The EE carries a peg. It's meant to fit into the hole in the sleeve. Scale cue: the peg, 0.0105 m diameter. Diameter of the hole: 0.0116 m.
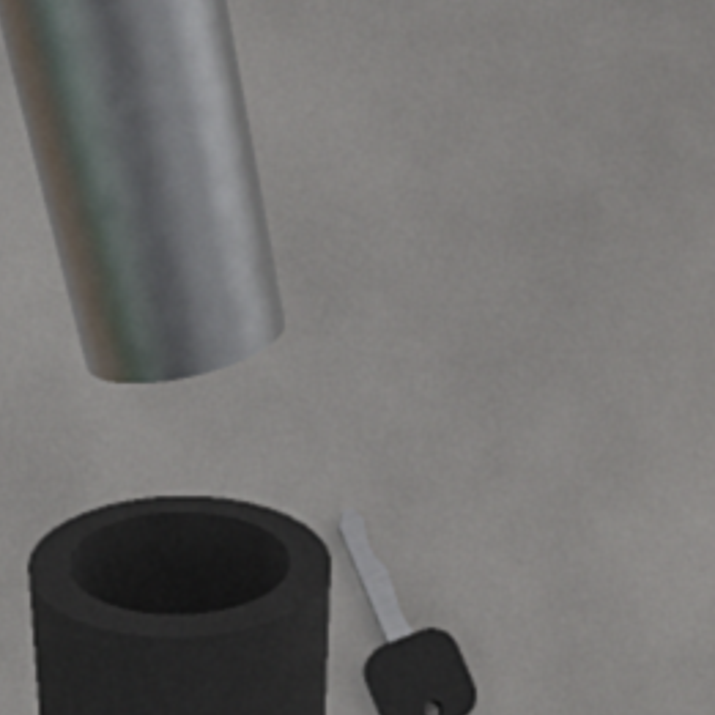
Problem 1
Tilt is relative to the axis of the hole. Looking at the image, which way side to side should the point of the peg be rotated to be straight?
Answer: Left
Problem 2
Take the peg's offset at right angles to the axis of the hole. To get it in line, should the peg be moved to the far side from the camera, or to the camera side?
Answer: To the camera side, 5.0 mm.
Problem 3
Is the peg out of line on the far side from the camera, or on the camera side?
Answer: On the far side from the camera, 5.0 mm.
